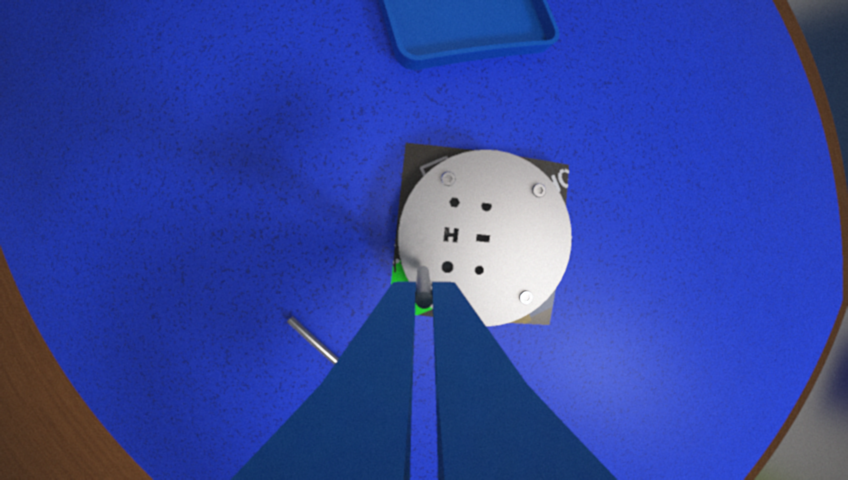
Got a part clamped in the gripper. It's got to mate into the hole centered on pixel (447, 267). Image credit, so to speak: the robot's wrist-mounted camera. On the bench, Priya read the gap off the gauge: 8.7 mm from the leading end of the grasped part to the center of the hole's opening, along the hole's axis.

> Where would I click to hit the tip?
(422, 271)
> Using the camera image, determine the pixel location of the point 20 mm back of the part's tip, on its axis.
(423, 280)
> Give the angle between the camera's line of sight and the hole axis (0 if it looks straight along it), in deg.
9
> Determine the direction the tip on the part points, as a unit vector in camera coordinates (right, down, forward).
[-0.01, -0.07, 1.00]
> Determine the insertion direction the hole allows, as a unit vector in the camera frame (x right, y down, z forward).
[0.00, -0.07, 1.00]
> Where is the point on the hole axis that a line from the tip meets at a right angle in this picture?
(448, 270)
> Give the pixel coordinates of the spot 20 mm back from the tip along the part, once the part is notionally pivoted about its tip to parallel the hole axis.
(422, 280)
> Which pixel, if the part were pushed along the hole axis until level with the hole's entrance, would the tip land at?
(423, 268)
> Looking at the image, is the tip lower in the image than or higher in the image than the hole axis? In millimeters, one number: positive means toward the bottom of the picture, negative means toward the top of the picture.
1
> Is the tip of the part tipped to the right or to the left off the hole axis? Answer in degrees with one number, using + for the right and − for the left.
0
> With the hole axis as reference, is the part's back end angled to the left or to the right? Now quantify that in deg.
0°
